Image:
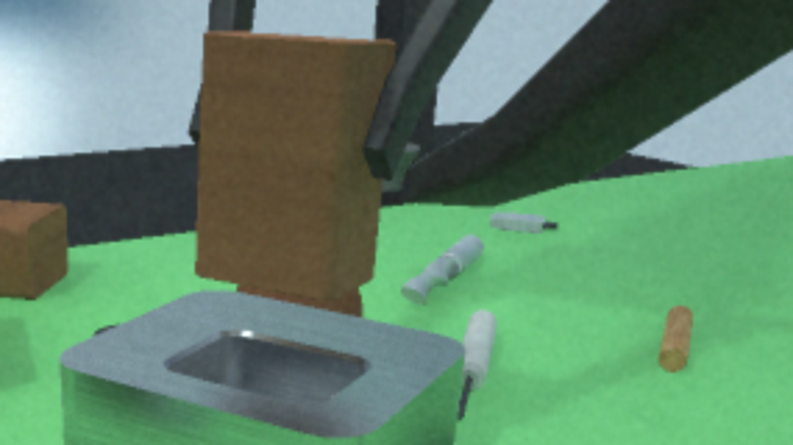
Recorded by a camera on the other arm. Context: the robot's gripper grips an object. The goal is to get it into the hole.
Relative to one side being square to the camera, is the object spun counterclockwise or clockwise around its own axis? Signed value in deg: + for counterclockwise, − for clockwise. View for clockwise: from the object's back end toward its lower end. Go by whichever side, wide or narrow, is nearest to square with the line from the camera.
-25.5
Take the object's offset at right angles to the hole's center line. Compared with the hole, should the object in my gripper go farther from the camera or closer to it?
It should go closer to the camera.
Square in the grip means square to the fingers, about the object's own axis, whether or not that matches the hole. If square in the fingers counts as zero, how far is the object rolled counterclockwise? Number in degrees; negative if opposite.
-3.5
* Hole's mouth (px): (268, 363)
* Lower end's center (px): (284, 277)
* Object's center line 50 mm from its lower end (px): (298, 77)
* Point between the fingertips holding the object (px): (288, 155)
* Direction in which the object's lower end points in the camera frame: [-0.05, 0.94, 0.35]
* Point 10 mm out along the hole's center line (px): (269, 327)
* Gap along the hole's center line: 20.9 mm
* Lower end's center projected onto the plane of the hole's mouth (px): (281, 351)
